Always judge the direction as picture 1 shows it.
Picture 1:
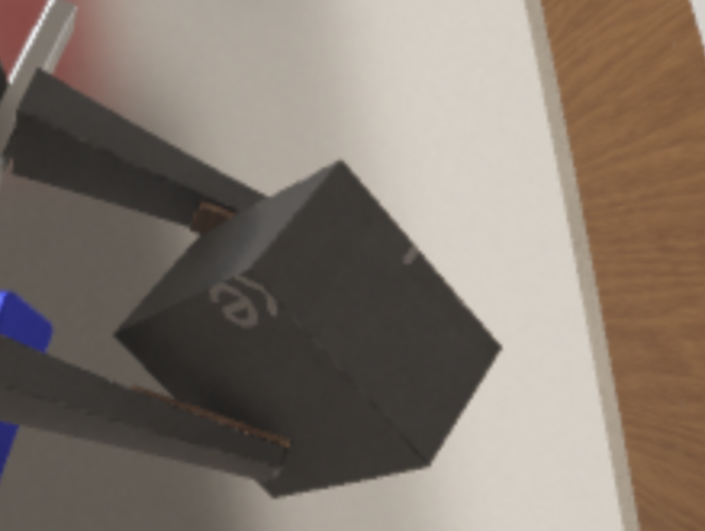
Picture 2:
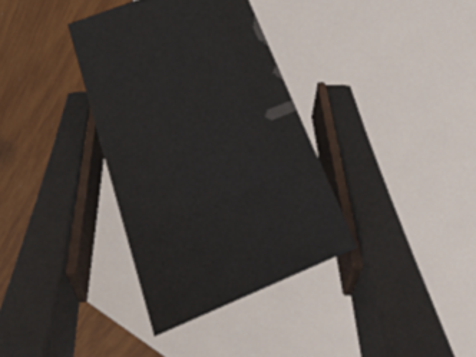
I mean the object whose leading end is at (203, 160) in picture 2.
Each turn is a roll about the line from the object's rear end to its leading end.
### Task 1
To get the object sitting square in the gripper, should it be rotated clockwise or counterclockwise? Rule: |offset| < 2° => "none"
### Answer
Counterclockwise
